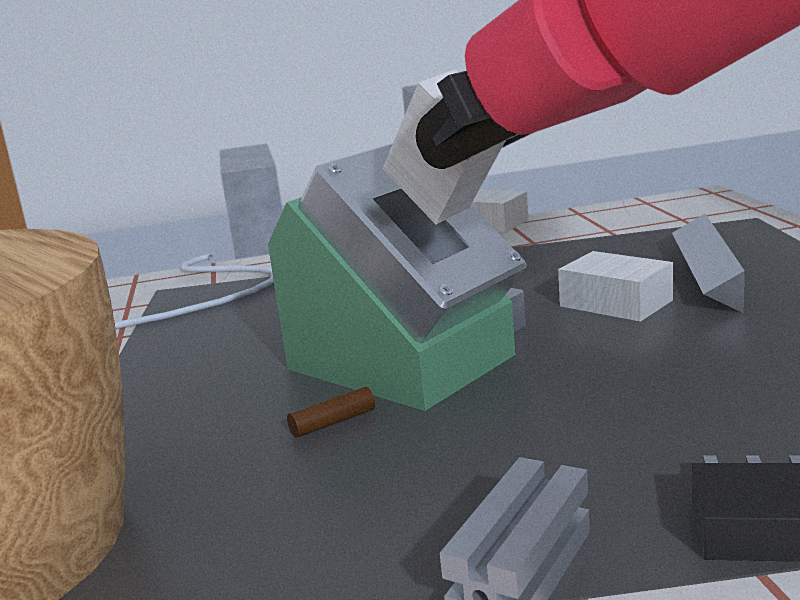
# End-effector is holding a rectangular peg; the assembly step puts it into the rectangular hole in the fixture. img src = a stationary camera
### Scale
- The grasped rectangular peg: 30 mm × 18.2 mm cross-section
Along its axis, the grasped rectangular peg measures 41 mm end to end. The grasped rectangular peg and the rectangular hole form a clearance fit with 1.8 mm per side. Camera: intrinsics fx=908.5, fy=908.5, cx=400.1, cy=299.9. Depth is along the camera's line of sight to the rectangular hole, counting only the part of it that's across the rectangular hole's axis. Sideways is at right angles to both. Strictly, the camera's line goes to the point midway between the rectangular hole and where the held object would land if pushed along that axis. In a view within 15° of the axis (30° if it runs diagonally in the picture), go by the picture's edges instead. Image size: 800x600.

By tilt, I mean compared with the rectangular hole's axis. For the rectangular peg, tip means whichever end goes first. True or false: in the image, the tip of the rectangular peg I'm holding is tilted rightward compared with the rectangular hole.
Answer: True
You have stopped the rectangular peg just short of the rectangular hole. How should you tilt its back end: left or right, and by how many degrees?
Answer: Right, 4°
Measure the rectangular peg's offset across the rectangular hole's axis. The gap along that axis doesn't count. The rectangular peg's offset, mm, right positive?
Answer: -5 mm
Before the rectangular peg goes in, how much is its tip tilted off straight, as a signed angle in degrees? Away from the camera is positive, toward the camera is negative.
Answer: +7°
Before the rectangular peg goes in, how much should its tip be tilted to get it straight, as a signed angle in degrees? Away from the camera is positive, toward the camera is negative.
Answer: -7°
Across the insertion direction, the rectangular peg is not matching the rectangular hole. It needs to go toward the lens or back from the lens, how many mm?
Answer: Toward the lens, 3 mm.
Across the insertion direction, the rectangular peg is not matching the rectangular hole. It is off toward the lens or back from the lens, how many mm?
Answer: Back from the lens, 3 mm.
